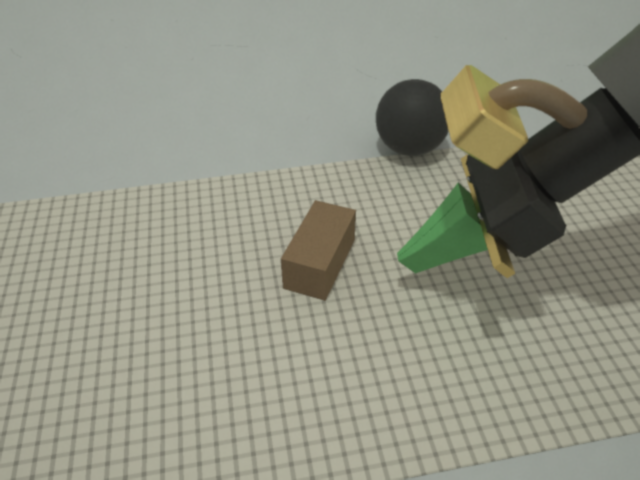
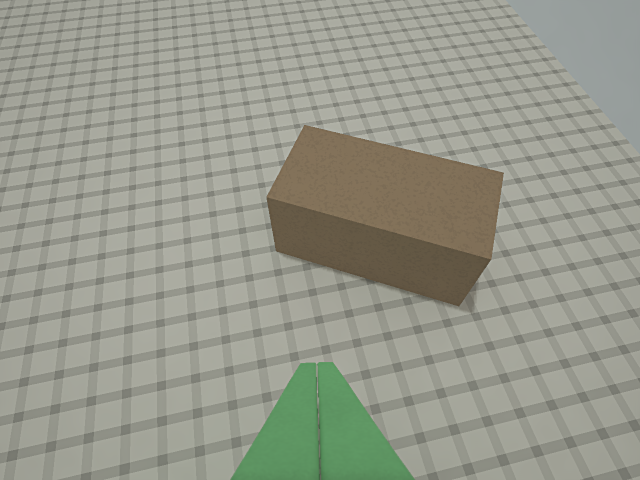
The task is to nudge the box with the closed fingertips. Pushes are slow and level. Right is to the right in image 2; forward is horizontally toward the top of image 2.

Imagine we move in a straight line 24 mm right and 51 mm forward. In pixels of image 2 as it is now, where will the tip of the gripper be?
(398, 218)

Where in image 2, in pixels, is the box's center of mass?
(381, 214)

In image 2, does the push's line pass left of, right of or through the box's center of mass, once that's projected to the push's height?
Right of it

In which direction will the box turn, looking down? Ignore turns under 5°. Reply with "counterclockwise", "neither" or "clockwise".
counterclockwise
